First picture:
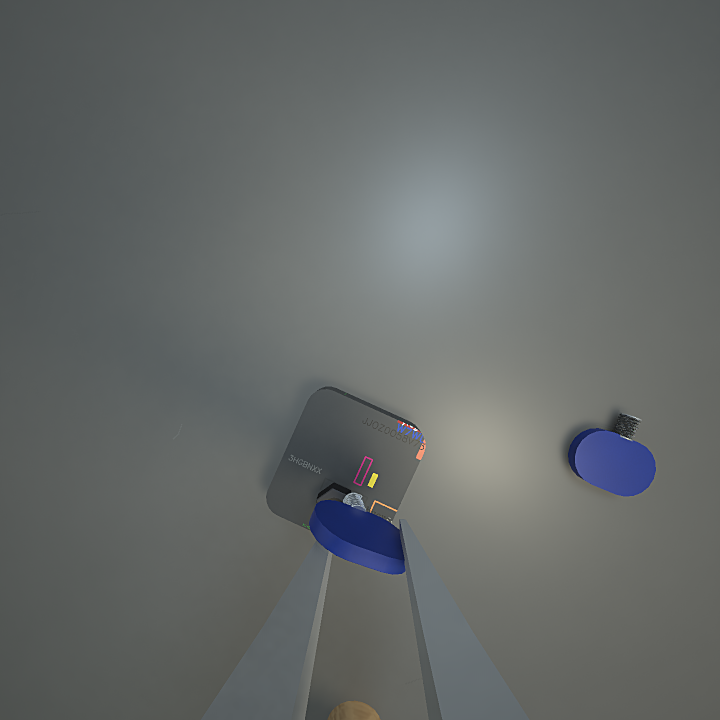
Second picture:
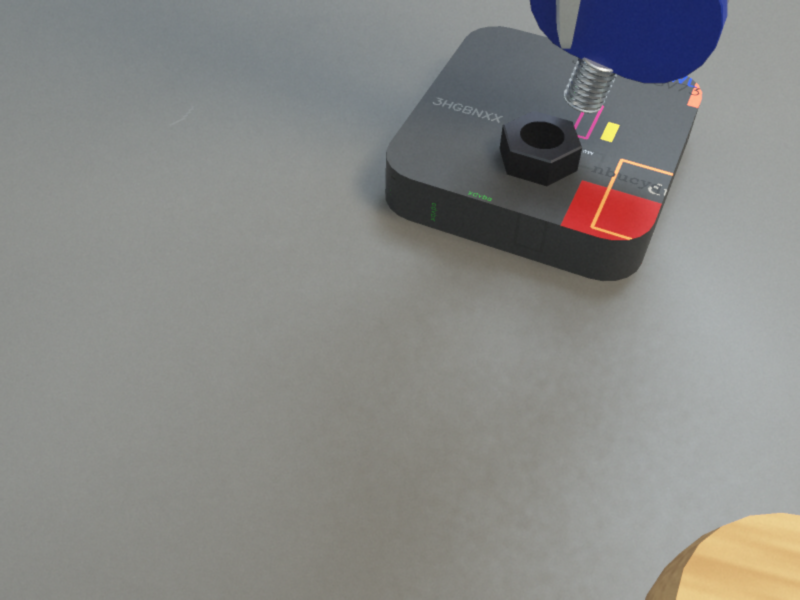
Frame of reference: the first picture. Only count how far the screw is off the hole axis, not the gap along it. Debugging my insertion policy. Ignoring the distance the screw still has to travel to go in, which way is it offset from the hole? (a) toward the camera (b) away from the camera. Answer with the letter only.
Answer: a

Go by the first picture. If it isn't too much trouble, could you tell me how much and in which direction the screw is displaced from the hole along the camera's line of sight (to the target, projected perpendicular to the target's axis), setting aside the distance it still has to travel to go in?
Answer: 7.5 mm toward the camera

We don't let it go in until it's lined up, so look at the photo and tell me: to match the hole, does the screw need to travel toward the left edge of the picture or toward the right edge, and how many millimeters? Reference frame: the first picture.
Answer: Toward the left edge, 8.4 mm

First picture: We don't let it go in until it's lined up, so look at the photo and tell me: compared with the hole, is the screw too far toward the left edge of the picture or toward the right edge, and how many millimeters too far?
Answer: Toward the right edge, 8.4 mm

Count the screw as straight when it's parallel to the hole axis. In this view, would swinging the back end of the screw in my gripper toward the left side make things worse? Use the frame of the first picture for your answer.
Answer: No
